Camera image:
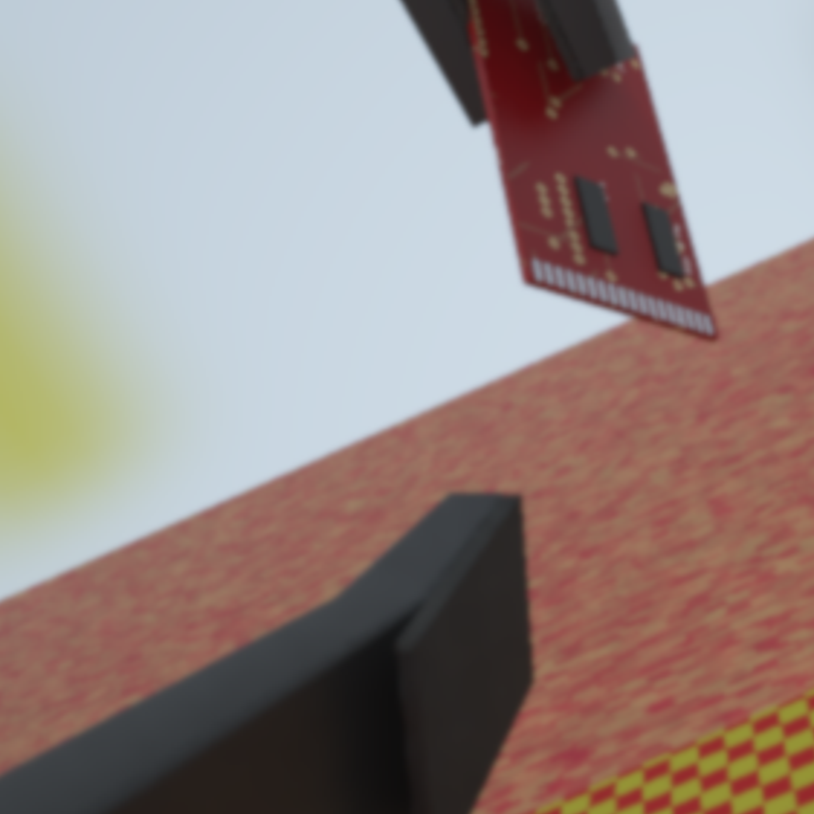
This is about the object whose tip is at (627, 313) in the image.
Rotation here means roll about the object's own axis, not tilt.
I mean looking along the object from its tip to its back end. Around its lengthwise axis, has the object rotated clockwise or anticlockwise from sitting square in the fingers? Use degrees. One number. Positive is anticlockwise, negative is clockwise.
26

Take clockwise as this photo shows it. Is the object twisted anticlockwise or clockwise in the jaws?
anticlockwise

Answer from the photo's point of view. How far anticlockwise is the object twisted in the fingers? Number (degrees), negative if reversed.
26
